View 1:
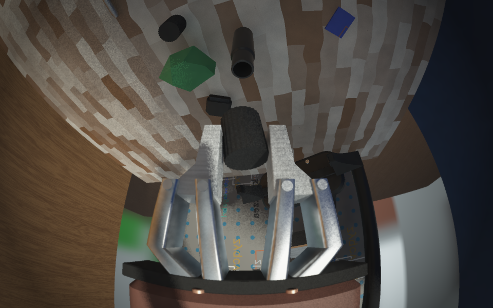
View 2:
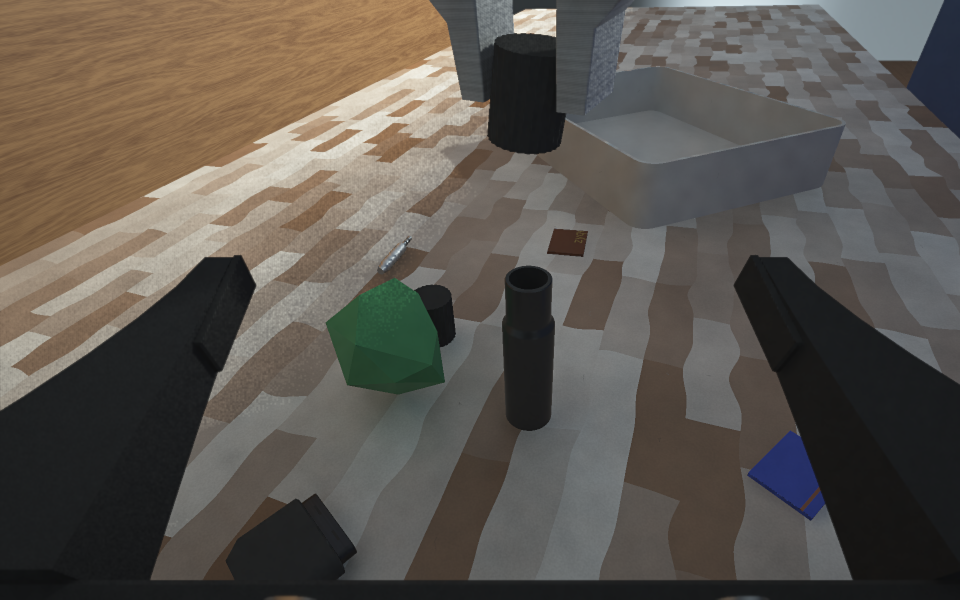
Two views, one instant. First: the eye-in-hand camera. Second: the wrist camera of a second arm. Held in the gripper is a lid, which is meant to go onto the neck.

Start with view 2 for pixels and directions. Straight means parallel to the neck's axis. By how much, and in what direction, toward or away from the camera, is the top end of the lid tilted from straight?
4° toward the camera
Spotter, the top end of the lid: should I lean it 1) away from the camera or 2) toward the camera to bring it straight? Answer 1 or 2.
1
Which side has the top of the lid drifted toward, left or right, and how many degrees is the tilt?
Right, 7°
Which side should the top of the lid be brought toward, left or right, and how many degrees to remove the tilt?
Left, 7°
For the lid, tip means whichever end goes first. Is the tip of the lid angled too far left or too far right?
Too far left
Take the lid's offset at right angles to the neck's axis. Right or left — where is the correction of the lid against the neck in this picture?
Right
